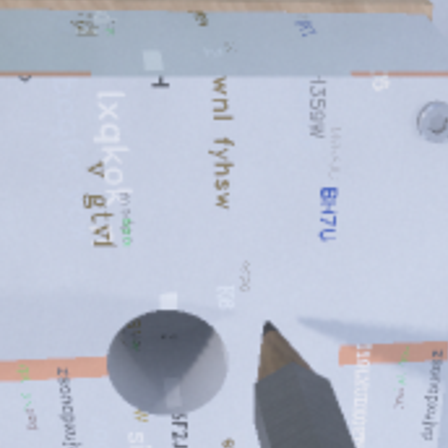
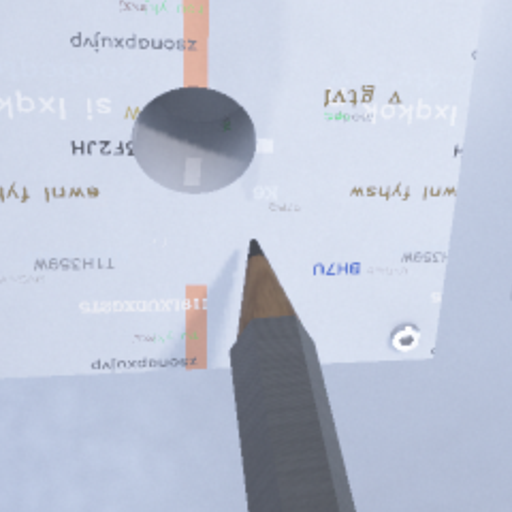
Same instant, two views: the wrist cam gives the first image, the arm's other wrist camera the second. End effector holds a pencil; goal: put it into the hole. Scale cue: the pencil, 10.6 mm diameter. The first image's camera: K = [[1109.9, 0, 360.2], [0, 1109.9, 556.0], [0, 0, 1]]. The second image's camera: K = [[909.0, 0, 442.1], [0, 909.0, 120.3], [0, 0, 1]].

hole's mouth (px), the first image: [168, 364]
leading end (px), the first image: [267, 324]
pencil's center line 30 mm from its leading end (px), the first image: [299, 426]
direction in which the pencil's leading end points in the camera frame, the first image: [-0.19, -0.56, 0.80]
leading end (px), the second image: [253, 241]
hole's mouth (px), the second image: [194, 141]
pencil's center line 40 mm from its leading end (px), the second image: [290, 444]
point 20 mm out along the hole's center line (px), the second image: [188, 216]
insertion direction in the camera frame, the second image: [-0.20, -0.44, 0.87]
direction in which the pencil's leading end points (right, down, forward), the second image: [-0.28, -0.44, 0.85]
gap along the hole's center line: 5.2 mm
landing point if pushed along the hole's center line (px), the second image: [252, 222]
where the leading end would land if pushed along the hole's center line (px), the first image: [262, 307]
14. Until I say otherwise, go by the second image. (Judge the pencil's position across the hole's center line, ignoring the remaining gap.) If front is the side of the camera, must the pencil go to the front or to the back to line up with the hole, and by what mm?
To the front, 13.6 mm.
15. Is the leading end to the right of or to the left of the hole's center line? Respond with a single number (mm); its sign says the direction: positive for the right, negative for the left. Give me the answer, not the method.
8.6
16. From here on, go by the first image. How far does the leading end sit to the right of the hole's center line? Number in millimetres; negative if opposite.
14.8
